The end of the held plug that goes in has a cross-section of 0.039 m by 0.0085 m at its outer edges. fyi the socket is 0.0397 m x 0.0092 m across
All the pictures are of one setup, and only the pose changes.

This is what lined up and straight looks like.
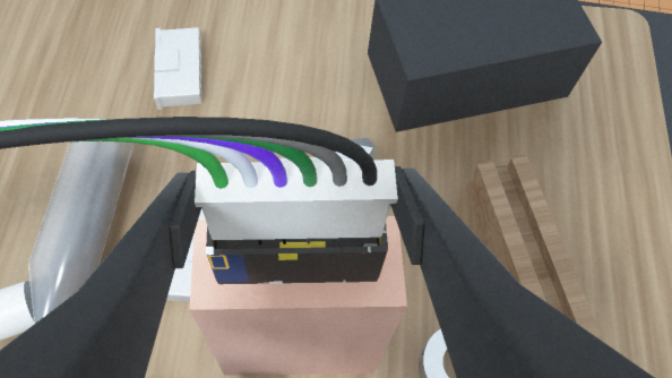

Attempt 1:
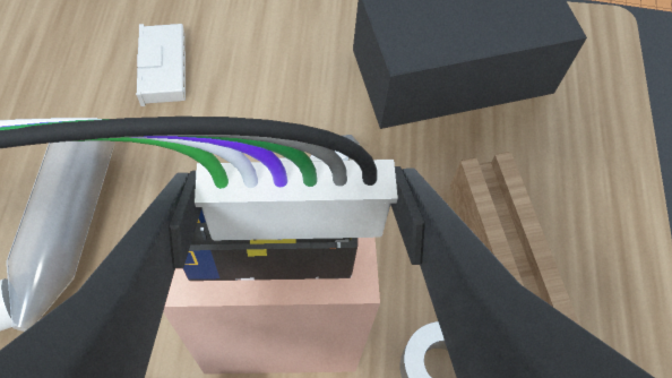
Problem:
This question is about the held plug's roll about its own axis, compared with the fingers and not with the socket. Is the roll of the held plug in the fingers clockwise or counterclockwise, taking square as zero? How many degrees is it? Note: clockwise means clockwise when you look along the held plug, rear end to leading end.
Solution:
0 degrees
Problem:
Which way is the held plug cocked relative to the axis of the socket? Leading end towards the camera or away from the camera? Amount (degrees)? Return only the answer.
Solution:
0 degrees
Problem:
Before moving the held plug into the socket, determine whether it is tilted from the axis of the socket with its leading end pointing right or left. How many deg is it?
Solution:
0 degrees
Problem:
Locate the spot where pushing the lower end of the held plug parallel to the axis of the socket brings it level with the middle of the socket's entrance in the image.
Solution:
(296, 224)

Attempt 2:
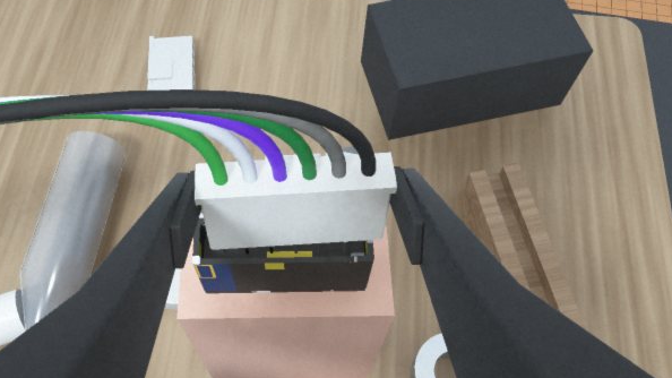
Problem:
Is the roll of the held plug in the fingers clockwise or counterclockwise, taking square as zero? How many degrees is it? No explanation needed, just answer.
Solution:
3 degrees counterclockwise
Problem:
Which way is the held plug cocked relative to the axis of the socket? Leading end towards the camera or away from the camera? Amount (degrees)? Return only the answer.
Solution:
8 degrees towards
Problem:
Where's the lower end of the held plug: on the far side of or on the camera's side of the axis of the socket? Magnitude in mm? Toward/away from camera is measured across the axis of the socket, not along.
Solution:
0.2 mm to the camera's side
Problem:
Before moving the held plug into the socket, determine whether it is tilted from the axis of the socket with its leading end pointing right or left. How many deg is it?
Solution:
0 degrees
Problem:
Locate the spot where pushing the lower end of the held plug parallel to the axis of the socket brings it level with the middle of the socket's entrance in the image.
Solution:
(295, 239)

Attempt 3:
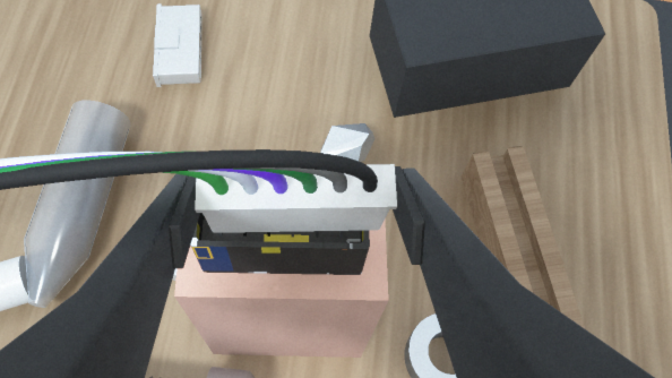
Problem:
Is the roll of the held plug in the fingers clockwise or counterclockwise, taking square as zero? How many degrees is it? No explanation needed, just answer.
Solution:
0 degrees
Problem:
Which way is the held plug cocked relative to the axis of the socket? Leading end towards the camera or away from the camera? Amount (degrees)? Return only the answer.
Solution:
7 degrees away
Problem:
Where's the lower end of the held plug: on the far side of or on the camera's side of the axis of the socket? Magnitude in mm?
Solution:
0.3 mm to the far side
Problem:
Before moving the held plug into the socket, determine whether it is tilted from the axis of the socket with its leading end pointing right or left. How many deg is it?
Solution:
0 degrees
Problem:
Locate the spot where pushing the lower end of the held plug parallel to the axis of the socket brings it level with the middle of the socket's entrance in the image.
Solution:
(295, 221)

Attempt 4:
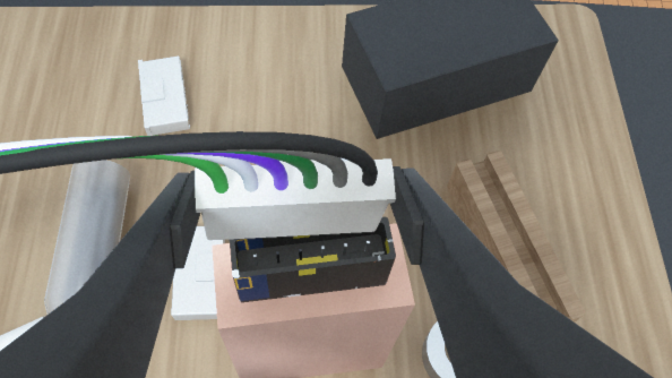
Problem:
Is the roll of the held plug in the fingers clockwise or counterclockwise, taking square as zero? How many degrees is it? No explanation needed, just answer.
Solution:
3 degrees counterclockwise
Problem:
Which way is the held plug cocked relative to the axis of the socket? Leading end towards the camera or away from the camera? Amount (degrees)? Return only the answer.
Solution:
4 degrees away
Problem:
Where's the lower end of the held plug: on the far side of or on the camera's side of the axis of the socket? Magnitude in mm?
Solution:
1.5 mm to the camera's side
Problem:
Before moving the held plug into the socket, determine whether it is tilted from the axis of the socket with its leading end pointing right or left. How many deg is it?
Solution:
4 degrees left
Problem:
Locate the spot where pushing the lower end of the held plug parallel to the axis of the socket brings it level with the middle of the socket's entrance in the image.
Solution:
(291, 252)
